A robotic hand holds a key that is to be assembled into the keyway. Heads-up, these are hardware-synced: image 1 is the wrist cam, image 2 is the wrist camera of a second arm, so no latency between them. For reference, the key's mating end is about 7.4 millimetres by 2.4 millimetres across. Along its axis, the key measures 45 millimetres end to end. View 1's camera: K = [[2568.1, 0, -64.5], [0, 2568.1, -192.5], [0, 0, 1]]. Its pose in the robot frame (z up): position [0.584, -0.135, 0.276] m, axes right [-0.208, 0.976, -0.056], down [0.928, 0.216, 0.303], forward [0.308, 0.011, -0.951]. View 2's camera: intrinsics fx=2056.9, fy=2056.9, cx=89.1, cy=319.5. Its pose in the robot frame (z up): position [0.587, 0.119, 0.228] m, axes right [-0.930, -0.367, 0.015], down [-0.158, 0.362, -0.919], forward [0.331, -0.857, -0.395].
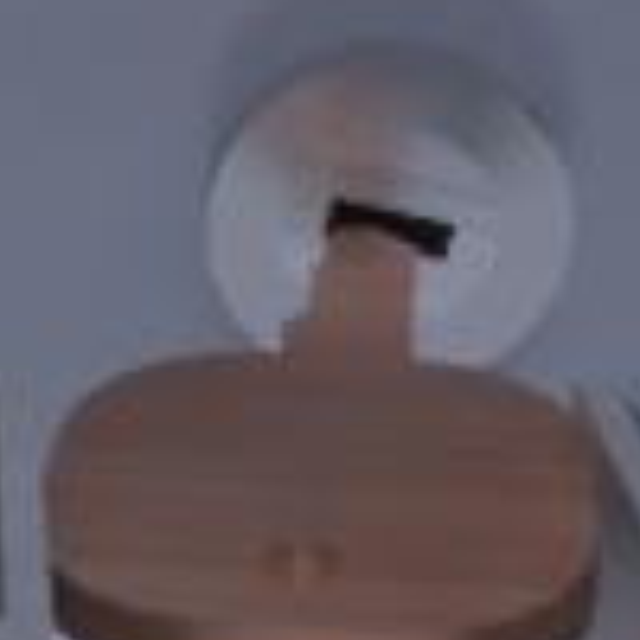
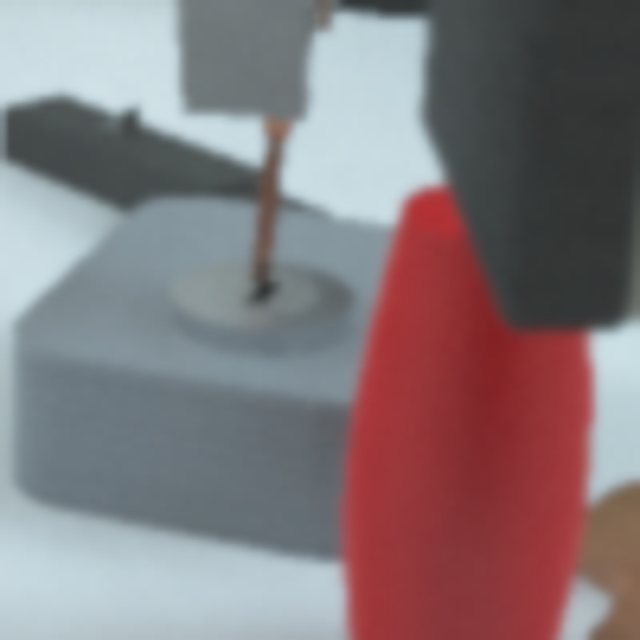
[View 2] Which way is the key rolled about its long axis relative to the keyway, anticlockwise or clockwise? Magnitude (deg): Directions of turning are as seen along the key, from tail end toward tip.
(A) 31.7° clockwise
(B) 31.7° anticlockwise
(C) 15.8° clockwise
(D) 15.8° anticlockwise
D

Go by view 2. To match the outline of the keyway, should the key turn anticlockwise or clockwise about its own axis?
clockwise

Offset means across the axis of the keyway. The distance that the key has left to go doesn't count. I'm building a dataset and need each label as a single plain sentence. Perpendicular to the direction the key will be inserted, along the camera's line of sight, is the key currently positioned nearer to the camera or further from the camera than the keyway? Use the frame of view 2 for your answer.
It is positioned further from the camera.

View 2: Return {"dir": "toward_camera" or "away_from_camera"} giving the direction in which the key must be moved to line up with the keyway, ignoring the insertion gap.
{"dir": "toward_camera"}

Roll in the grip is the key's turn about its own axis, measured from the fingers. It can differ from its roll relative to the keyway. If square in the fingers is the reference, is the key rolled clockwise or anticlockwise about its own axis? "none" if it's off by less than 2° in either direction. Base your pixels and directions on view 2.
anticlockwise

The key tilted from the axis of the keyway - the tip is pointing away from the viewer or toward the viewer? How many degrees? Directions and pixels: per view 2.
9.4° toward

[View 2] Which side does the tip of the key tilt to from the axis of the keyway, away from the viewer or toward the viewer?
toward

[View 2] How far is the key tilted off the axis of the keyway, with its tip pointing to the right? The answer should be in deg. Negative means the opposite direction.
-3.4

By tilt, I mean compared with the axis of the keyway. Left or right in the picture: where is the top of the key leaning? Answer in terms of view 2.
Right

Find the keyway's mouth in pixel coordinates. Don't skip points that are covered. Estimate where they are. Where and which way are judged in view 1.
(389, 229)

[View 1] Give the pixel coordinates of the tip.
(358, 244)

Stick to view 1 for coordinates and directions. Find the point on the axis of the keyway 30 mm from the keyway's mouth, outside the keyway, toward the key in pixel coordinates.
(457, 508)

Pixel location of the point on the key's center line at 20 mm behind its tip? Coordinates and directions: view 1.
(333, 399)

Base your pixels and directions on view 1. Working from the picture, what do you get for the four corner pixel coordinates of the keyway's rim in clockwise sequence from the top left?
(333, 197), (456, 224), (444, 261), (322, 234)

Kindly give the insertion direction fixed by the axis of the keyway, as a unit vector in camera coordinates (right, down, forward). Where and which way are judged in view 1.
[0.06, -0.30, 0.95]

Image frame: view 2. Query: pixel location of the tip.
(259, 280)

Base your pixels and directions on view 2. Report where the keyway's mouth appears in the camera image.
(263, 293)

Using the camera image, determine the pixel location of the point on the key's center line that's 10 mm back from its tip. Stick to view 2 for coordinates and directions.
(269, 199)

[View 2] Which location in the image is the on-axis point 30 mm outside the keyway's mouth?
(275, 50)

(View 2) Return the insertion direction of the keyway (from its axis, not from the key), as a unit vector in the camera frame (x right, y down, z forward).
[-0.02, 0.92, 0.39]

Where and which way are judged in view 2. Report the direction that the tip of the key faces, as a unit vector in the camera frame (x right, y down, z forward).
[-0.09, 0.97, 0.25]

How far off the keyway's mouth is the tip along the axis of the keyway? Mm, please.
0.9 mm

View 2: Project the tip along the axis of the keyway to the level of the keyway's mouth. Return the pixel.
(259, 286)

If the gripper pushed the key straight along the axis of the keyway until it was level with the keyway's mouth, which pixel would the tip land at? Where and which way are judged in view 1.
(356, 237)

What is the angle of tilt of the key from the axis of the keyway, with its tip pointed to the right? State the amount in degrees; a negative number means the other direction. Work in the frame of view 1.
8.6

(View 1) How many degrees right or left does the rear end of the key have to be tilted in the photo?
8.6° right.
